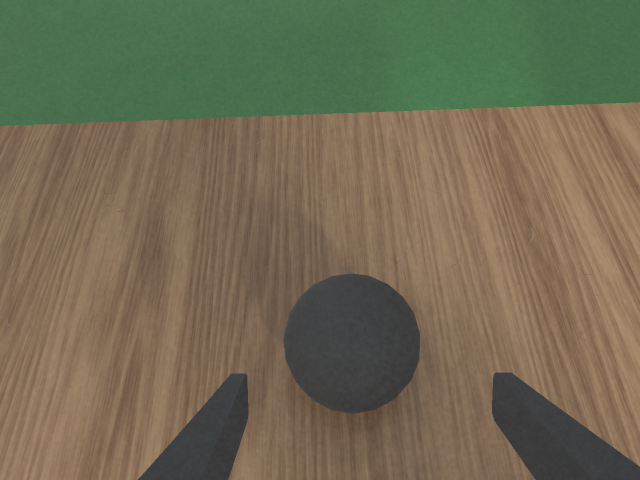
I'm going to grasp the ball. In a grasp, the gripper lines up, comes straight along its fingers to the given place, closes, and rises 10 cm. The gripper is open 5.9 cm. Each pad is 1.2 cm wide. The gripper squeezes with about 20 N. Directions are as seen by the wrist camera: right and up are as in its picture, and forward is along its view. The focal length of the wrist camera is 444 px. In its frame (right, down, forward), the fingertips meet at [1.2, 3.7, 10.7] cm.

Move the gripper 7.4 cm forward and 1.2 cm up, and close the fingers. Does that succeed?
No

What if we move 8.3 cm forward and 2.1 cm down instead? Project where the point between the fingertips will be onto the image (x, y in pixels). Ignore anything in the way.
[348, 376]

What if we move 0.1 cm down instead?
[369, 396]

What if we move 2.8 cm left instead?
[255, 393]

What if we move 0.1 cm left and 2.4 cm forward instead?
[357, 365]

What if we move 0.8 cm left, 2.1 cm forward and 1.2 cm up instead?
[332, 326]

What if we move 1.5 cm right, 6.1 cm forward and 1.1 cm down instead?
[391, 366]
